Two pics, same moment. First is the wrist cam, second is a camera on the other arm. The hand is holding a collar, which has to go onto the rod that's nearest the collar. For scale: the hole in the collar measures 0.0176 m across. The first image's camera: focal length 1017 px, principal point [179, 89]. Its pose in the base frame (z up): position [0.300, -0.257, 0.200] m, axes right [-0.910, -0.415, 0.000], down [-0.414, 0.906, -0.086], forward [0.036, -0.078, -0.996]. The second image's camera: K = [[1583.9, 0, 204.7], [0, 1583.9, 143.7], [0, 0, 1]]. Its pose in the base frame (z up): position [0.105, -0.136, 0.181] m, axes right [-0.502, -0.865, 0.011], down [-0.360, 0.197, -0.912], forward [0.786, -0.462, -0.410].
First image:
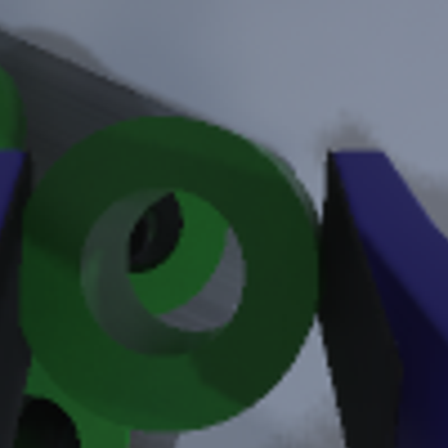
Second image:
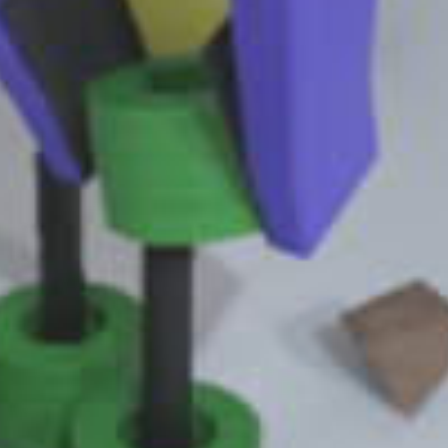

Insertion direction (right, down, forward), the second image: [-0.01, 0.91, 0.41]
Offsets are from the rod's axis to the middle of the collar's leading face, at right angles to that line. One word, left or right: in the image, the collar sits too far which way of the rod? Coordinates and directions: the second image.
right
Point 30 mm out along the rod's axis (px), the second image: [167, 71]
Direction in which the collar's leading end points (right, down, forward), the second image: [0.13, 0.95, 0.29]
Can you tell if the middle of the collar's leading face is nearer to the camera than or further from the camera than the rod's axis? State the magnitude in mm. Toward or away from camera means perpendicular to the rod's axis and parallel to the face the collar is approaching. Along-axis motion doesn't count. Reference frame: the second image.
7.9 mm nearer
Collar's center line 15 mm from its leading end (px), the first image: [171, 267]
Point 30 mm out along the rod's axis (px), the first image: [102, 249]
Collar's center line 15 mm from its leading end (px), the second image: [197, 113]
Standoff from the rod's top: 10.9 mm
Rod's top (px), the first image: [119, 233]
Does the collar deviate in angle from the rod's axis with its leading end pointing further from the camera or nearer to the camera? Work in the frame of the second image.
Nearer
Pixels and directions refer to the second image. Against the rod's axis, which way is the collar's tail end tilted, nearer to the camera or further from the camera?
Further
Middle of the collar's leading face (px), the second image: [210, 205]
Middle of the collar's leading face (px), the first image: [194, 259]
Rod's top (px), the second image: [167, 243]
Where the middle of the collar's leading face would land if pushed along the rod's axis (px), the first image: [193, 252]
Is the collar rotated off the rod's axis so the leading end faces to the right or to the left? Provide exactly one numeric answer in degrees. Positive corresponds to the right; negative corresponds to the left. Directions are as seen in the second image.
8.3
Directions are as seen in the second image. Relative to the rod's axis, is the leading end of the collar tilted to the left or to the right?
Right
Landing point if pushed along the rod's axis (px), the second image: [209, 267]
